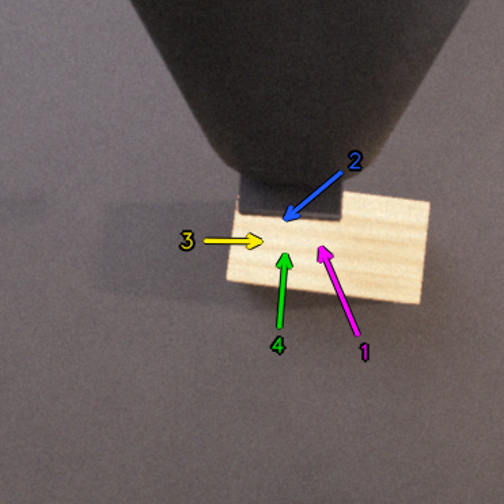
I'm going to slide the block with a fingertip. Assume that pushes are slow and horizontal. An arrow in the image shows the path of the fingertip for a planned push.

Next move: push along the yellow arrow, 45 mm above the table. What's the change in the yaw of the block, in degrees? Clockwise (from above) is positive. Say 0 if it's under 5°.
0
